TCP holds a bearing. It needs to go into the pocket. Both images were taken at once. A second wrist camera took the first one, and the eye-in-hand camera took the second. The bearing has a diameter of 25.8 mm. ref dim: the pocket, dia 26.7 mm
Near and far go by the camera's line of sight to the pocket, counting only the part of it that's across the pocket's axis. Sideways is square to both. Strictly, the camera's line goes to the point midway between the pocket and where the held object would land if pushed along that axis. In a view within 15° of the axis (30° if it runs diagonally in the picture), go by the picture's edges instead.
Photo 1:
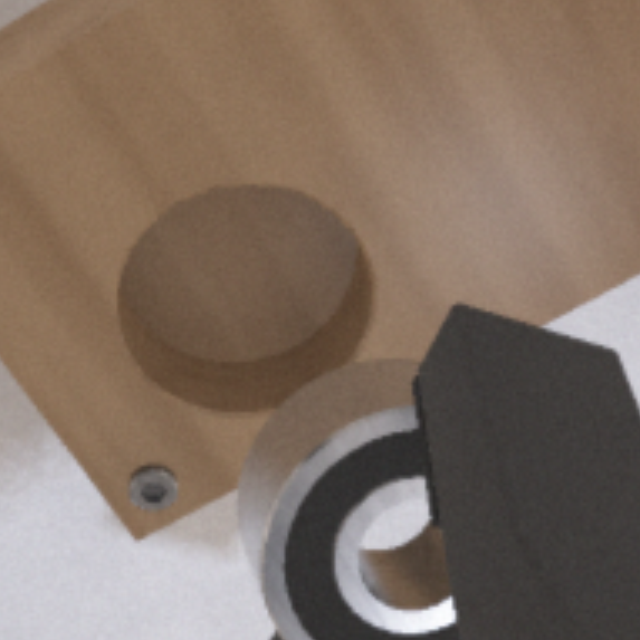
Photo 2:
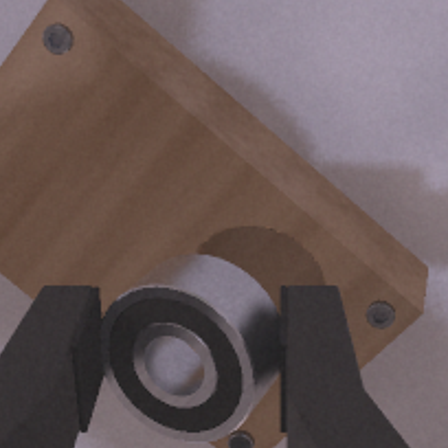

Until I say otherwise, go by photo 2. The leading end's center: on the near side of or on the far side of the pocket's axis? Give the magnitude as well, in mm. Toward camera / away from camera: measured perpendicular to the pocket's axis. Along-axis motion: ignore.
Near side, 8.7 mm
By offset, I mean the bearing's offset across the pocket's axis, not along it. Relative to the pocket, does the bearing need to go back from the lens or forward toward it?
Back from the lens, 8.7 mm.
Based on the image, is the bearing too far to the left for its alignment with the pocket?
Yes
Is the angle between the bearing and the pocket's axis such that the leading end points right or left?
Right
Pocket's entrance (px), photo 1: [245, 304]
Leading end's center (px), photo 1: [381, 498]
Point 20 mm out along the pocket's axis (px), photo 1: [263, 402]
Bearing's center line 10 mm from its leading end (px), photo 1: [411, 547]
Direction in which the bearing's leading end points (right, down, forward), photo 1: [-0.12, -0.23, 0.96]
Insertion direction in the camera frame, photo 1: [-0.04, -0.40, 0.91]
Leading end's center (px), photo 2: [208, 330]
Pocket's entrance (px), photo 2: [255, 292]
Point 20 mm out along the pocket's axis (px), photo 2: [230, 345]
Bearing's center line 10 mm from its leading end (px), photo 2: [178, 361]
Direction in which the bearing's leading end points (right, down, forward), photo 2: [0.37, -0.35, 0.86]
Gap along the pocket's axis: 32.2 mm
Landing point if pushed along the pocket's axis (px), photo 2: [252, 245]
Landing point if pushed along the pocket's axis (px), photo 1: [333, 325]
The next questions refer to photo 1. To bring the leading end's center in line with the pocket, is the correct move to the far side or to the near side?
Near side
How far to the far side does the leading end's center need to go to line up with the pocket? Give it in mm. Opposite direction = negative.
-4.8
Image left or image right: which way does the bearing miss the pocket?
Image right
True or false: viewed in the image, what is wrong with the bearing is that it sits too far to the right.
True
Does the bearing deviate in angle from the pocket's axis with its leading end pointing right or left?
Left
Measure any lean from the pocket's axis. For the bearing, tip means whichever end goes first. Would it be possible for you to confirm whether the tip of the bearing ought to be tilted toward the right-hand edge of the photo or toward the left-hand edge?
It ought to be tilted toward the right-hand edge.
